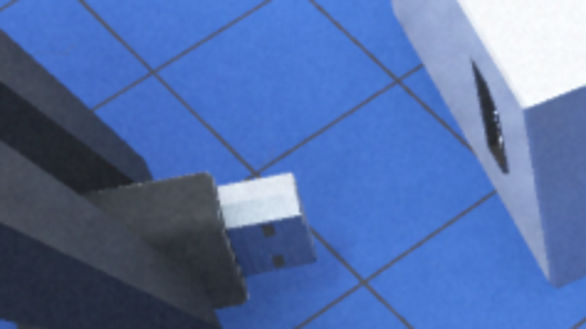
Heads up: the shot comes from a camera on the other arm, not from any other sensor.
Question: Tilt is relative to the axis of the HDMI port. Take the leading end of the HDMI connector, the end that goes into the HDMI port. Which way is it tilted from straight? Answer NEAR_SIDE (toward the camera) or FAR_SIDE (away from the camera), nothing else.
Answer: NEAR_SIDE
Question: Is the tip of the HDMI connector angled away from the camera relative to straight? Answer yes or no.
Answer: no
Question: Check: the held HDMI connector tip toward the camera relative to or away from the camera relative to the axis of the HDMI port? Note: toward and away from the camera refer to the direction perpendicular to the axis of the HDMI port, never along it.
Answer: Away
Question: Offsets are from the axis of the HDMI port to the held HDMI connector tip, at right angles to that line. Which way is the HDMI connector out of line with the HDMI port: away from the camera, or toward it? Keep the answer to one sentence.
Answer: It is out of line away from the camera.
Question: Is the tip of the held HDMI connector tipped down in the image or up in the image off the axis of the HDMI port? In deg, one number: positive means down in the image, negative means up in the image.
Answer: 11
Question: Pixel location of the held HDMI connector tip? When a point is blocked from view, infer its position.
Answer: (307, 223)
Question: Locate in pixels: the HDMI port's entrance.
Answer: (491, 123)
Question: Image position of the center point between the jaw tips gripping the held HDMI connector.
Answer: (174, 257)
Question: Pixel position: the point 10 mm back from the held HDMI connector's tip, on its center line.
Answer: (222, 240)
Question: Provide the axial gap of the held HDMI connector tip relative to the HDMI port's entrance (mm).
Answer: 24.4
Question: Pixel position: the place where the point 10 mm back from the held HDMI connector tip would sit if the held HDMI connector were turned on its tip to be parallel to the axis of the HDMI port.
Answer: (227, 255)
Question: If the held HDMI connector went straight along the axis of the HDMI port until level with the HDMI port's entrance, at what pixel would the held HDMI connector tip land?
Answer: (496, 148)
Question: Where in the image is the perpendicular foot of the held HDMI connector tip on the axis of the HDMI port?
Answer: (299, 199)
